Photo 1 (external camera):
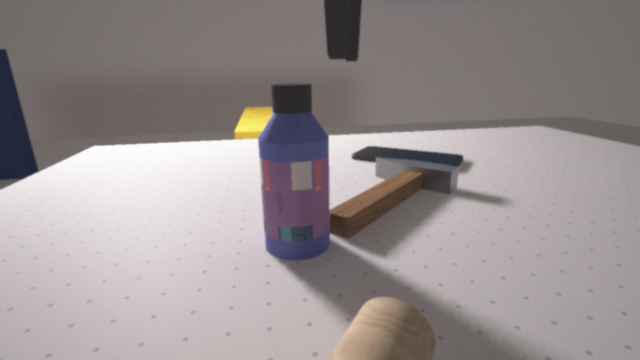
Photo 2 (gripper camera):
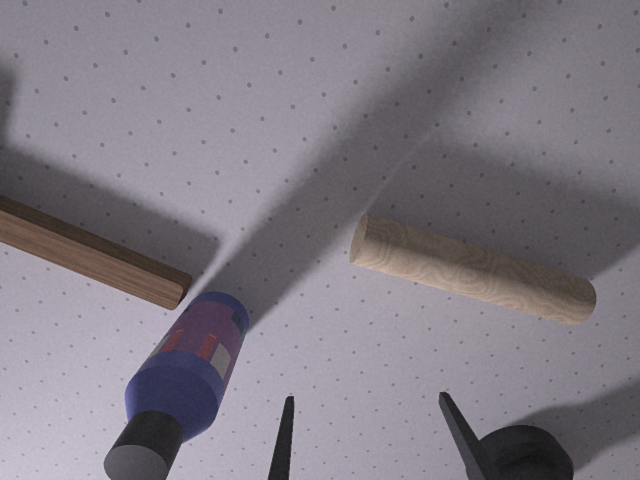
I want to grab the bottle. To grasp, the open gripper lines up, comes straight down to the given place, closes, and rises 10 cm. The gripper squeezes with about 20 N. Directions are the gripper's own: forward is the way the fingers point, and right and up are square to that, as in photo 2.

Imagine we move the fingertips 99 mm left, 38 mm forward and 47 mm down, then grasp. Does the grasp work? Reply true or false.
true
